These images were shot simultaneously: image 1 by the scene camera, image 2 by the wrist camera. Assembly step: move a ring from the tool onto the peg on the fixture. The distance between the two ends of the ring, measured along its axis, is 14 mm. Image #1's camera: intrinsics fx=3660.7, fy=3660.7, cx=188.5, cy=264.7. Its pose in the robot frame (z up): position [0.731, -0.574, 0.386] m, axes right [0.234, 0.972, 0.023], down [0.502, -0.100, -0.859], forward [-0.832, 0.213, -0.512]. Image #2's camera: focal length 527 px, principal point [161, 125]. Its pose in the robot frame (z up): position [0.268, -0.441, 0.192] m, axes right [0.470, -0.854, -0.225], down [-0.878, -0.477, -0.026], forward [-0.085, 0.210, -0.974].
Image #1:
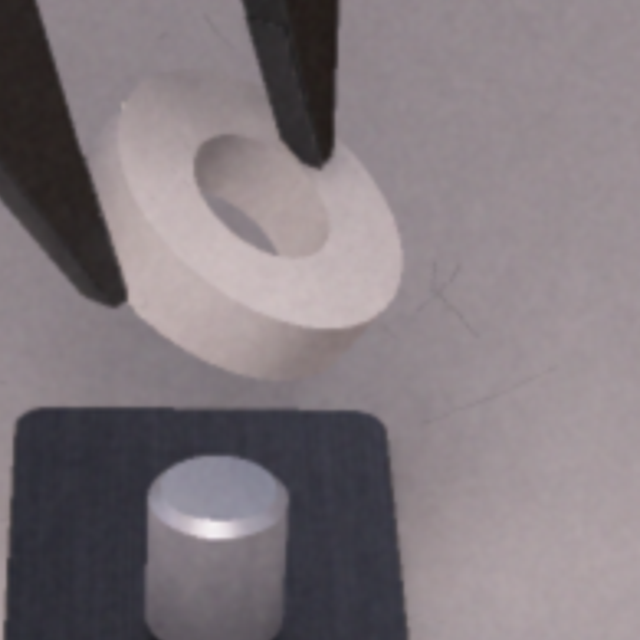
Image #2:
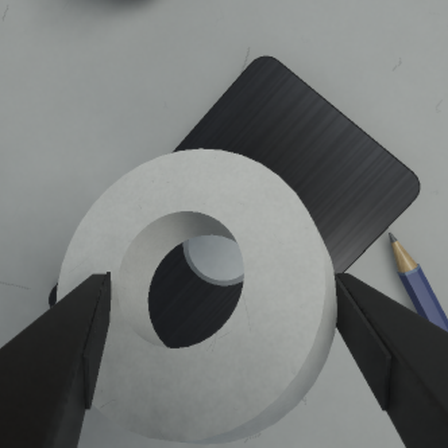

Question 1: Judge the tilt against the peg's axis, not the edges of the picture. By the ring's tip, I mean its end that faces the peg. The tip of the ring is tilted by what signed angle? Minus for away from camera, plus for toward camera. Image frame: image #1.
-13°

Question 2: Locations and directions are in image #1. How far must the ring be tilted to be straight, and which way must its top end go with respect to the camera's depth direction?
13 degrees, top end away from the camera

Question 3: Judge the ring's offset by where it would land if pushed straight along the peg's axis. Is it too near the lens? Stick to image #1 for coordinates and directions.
Yes

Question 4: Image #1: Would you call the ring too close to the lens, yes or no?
Yes

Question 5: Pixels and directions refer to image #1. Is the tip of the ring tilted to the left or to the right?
The tip is tilted to the left.

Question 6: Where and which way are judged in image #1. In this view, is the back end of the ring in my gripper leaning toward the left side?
No
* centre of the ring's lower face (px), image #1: [217, 250]
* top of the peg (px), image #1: [218, 488]
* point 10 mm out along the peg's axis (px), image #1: [220, 439]
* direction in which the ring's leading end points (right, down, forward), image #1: [-0.50, 0.62, 0.61]
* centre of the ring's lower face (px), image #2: [203, 294]
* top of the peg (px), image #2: [221, 247]
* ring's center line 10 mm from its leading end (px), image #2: [185, 281]
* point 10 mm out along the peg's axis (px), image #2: [217, 254]
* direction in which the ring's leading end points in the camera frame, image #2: [0.41, 0.50, 0.77]
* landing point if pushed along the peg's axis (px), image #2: [227, 248]
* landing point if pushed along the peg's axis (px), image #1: [209, 491]

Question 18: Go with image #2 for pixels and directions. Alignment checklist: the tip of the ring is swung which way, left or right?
right

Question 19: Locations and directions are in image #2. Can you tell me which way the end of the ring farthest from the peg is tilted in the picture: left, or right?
Left
